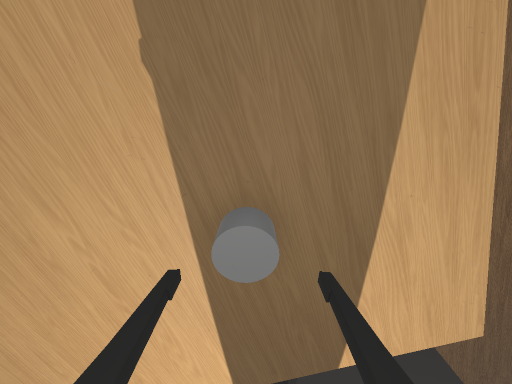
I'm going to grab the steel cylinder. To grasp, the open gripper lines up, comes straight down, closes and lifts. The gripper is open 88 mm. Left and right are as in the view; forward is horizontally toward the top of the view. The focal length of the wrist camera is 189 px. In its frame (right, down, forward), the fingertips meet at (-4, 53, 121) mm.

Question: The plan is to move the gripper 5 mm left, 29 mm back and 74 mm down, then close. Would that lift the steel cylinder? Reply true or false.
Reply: true
